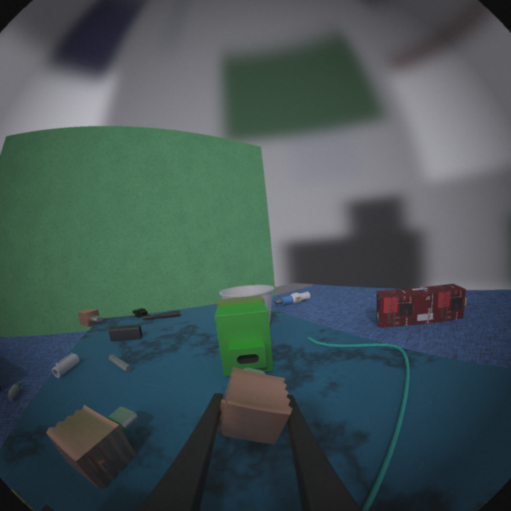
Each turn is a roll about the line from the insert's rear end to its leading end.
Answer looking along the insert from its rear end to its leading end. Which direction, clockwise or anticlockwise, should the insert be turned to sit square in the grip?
Anticlockwise
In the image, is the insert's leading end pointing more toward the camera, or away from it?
Away
